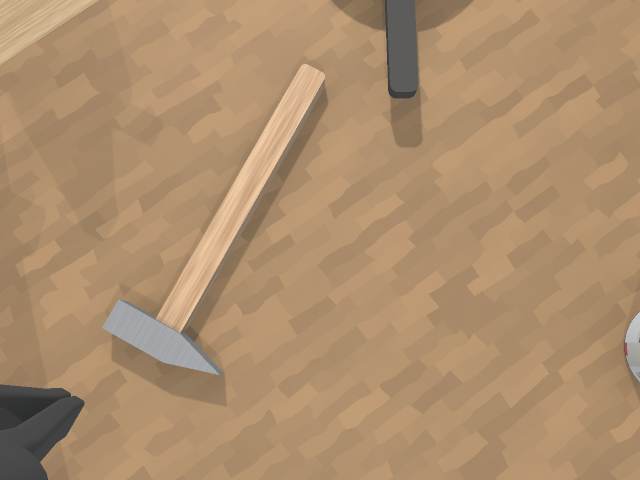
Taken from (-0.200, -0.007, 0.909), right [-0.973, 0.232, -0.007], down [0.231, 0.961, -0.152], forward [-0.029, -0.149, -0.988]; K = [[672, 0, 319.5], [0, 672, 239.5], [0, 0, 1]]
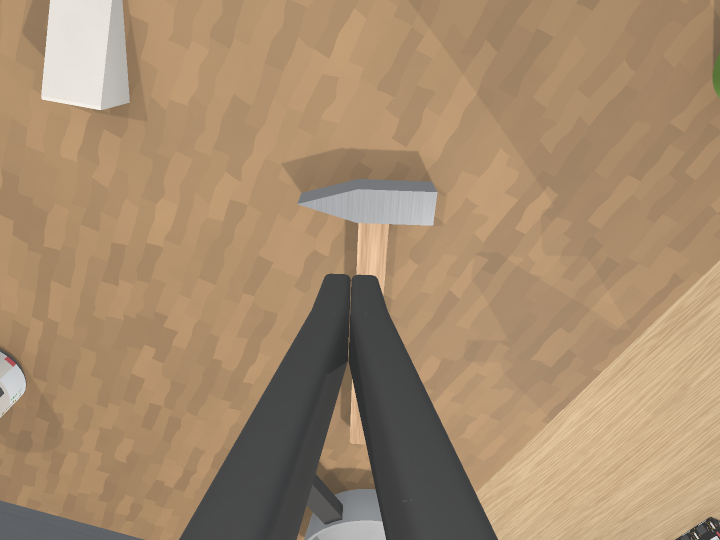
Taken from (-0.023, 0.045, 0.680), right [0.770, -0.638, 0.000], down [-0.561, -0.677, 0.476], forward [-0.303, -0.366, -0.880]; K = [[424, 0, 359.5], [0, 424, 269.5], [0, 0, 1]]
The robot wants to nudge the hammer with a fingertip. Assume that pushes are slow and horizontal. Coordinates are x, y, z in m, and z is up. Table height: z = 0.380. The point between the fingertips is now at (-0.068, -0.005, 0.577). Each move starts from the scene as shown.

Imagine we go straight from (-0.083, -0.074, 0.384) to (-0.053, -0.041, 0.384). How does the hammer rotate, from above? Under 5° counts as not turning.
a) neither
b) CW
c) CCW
c

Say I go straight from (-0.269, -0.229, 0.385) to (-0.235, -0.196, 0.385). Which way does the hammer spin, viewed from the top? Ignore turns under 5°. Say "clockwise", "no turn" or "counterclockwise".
no turn

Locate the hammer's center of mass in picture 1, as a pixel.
(170, 317)

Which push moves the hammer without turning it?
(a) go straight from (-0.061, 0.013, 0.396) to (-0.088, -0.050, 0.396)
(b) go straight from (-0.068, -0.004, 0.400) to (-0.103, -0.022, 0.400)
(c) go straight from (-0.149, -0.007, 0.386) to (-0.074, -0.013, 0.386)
(a)

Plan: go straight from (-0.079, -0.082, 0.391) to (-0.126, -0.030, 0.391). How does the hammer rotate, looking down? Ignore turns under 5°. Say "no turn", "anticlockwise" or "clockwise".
clockwise

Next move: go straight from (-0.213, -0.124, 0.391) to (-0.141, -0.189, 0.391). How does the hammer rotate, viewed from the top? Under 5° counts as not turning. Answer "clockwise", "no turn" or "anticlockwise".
anticlockwise

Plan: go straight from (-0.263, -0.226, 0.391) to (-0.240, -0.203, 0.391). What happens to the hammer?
It slides along with almost no turn.

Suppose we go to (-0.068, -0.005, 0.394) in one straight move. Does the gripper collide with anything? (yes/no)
no

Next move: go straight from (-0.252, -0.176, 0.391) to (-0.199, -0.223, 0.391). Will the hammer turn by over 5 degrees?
Yes.

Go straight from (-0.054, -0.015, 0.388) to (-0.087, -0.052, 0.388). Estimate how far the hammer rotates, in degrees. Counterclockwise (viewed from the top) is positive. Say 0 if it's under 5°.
0
